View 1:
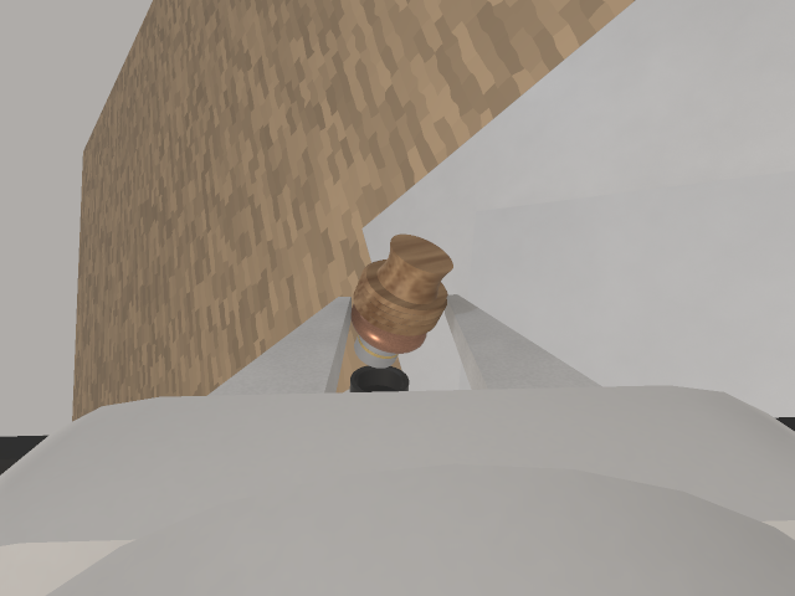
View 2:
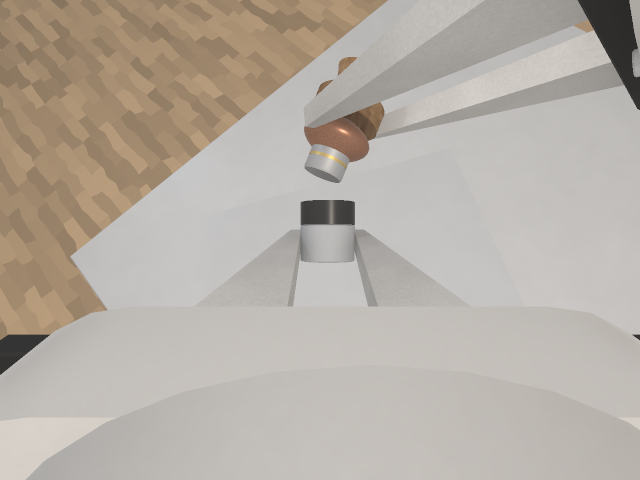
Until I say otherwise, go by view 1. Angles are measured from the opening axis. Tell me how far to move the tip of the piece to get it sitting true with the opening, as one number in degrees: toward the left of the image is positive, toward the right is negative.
-17.4°
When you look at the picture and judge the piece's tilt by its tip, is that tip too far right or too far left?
The tip is too far left.
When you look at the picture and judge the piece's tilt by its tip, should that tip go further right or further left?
The tip should go further right.
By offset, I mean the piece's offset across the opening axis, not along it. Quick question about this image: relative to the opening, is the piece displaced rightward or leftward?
It's displaced leftward.
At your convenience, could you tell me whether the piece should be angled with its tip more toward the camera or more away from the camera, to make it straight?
Toward
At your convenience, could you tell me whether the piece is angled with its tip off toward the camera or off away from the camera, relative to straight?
Away
